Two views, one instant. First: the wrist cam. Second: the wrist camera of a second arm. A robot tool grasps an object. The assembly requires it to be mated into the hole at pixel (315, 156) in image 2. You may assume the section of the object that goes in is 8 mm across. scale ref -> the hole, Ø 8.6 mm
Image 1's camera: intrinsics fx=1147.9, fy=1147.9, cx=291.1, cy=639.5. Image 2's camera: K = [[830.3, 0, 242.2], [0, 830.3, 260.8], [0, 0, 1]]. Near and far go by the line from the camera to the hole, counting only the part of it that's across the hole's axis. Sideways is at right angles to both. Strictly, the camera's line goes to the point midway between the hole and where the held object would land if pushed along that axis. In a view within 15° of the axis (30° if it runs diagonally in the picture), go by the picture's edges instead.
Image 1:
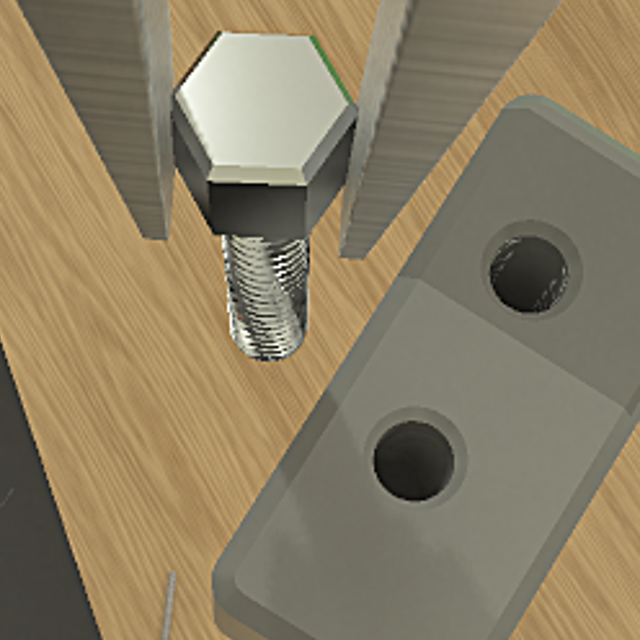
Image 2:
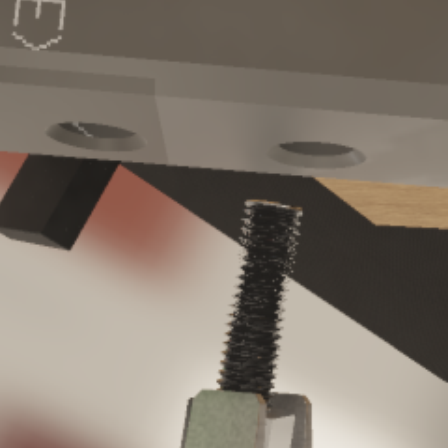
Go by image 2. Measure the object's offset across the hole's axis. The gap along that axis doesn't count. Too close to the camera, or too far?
Too far.
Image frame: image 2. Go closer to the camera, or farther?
Closer.
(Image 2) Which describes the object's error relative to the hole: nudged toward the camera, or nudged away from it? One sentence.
It's nudged away from the camera.
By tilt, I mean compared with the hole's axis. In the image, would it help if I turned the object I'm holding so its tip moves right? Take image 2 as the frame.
No
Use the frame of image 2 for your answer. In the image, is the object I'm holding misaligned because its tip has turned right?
Yes
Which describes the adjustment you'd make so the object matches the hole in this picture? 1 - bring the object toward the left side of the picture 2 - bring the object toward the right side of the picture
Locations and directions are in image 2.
2
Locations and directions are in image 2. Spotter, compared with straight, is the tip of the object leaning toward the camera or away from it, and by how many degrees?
Toward the camera, 7°
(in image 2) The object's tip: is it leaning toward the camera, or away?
toward
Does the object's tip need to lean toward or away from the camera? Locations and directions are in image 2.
It needs to lean away from the camera.
